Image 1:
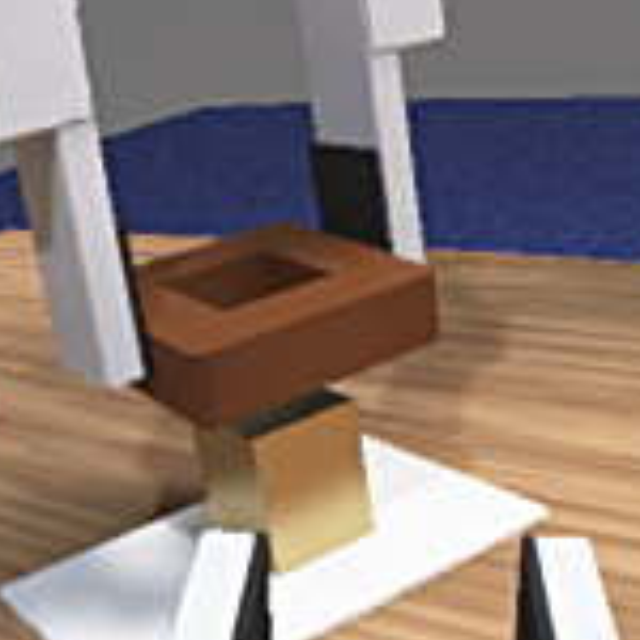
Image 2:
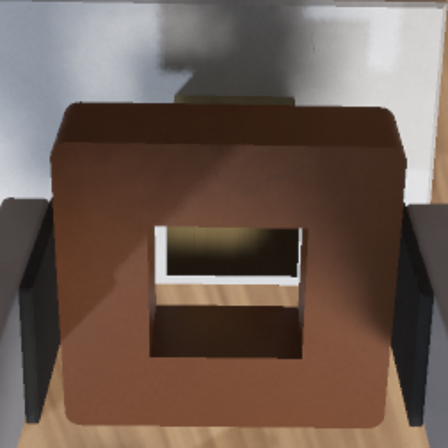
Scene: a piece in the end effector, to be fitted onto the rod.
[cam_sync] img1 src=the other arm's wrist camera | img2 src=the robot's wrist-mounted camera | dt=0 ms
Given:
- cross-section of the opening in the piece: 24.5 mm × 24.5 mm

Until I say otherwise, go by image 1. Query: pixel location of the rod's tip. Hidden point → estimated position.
(271, 405)

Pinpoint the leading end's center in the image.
(254, 347)

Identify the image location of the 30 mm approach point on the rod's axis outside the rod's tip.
(245, 259)

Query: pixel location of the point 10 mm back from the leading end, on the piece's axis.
(247, 299)

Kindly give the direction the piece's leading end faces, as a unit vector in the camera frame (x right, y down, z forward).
[0.08, 0.91, 0.41]

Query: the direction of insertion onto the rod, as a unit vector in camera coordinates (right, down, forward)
[0.12, 0.93, 0.36]

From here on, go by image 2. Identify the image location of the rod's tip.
(233, 217)

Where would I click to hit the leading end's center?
(228, 245)

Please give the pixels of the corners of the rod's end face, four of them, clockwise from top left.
(165, 154), (302, 156), (297, 276), (166, 275)

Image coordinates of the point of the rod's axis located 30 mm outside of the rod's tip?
(232, 307)

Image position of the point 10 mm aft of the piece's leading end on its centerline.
(227, 279)

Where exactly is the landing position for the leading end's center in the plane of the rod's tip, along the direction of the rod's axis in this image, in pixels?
(228, 211)

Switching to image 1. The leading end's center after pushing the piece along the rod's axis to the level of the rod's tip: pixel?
(264, 405)

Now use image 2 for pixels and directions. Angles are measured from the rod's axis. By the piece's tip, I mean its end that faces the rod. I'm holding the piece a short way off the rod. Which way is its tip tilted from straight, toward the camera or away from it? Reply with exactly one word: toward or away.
toward

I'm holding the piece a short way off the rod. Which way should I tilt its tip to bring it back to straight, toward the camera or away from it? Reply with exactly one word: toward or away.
away

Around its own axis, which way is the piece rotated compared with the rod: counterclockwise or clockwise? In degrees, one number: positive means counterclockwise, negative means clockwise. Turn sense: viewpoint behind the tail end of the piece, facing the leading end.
0

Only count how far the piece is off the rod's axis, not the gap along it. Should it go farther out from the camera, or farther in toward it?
Farther out from the camera, 1.1 mm.

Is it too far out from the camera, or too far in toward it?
Too far in toward the camera, 1.1 mm.
